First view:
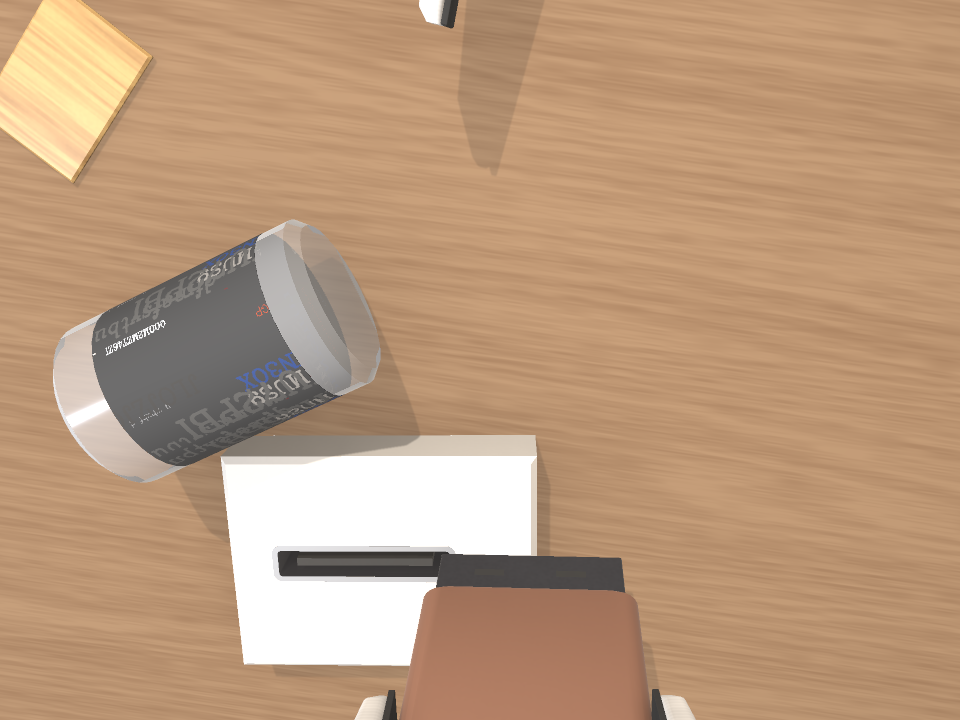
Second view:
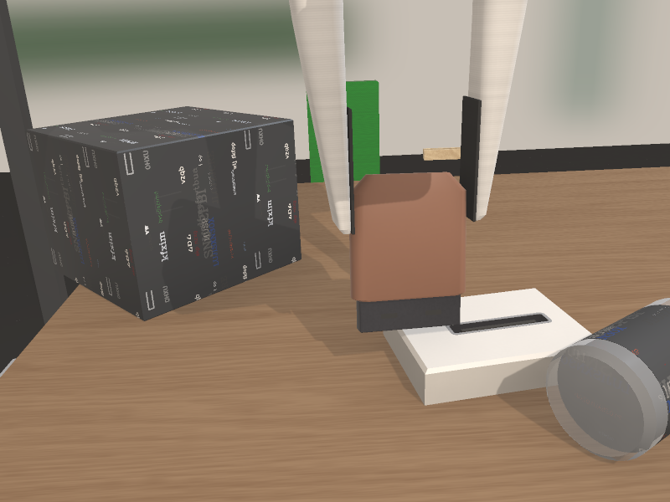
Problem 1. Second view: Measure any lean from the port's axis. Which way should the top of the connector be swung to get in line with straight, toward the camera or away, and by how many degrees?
Toward the camera, 12°

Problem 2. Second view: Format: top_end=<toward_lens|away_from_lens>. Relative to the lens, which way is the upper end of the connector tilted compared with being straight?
top_end=away_from_lens

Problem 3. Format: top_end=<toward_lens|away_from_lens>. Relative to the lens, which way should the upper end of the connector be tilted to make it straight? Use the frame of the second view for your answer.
top_end=toward_lens

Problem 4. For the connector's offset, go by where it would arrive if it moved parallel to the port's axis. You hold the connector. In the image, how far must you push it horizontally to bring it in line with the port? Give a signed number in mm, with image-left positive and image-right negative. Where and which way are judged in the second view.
-29.8 mm

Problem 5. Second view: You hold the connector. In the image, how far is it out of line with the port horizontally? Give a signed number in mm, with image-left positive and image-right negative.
+29.8 mm

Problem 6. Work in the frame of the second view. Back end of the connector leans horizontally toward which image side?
Left

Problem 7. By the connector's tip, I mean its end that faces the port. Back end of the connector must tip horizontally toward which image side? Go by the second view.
Right

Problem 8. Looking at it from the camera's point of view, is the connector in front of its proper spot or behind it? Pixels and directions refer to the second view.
front
